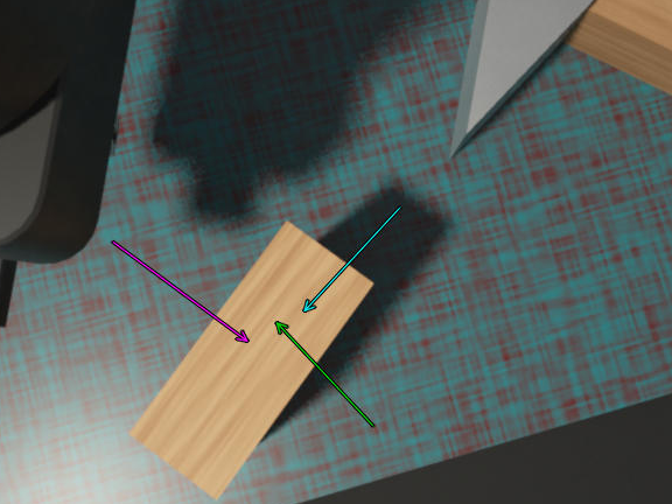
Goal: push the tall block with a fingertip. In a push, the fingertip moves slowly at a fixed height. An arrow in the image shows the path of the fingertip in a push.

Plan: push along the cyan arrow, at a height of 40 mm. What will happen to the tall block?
It slides along with almost no turn.
